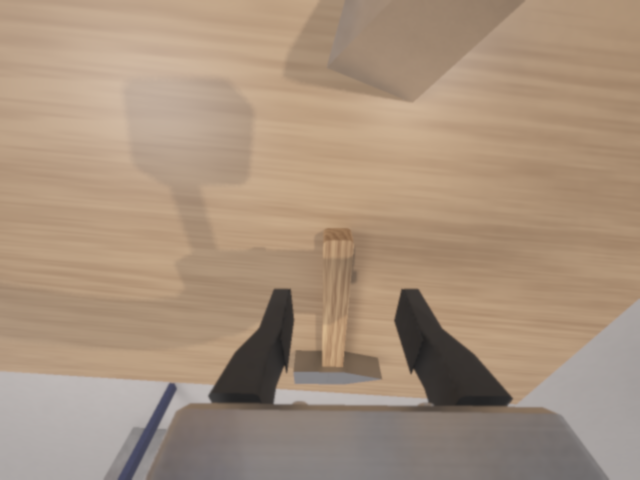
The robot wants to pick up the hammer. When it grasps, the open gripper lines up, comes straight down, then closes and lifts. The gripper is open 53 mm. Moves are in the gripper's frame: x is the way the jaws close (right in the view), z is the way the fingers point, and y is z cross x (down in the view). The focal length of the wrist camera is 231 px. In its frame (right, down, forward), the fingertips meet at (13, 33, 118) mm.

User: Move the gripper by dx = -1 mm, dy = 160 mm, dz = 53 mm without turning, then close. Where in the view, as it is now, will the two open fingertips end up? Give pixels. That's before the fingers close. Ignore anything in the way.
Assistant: (309, 371) and (358, 371)

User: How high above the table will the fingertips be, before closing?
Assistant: 9 mm

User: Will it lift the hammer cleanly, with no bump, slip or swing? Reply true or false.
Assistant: false
